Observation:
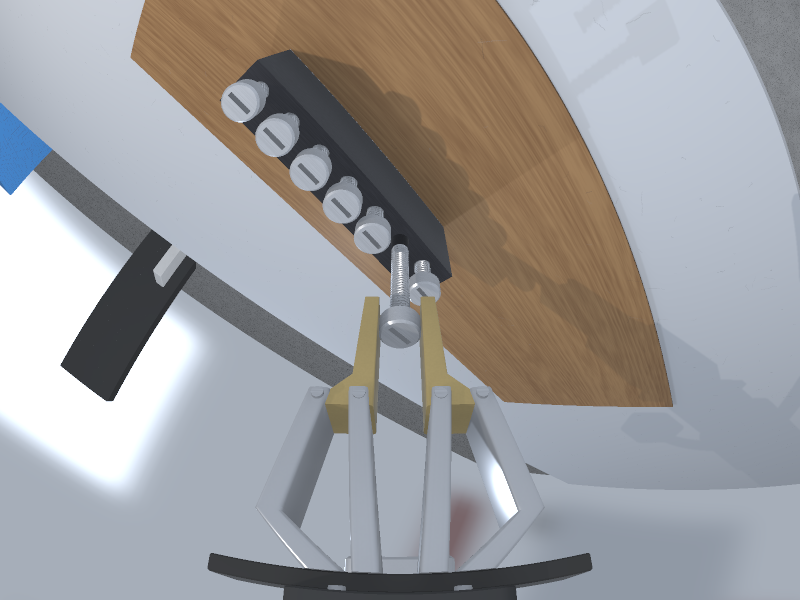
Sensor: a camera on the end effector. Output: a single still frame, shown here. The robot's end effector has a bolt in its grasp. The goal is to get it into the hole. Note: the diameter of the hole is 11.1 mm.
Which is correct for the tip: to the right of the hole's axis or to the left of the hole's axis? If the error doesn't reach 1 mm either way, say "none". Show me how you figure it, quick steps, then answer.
Tip at (399, 250), hole at (399, 241)
Gap along the axis ≈ 8.2 mm
Pushed straight in, it lands at (399, 242)
Its miss has a component of 0.2 px to the right
Scale that way ≈ 1.68 px/mm
Offset = 0.2 / 1.68 = 0.1 mm
Answer: none

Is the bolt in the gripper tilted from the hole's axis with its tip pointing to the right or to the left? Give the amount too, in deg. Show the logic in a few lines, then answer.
Tip at (399, 250)
50 mm back along its center line: (399, 310)
If it were straight, that would be at (399, 310)
The difference has a component of 0.0 px to the right
At about 2.1 px/mm, that's 0.0 / 2.1 = 0.0 mm
Its back end leans asin(0.0 / 50) = 0° that way
Answer: 0°
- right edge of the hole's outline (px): (409, 241)
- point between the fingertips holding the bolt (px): (400, 314)
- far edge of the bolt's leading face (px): (399, 257)
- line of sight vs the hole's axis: 33°
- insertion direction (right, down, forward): [0.00, -0.67, 0.74]
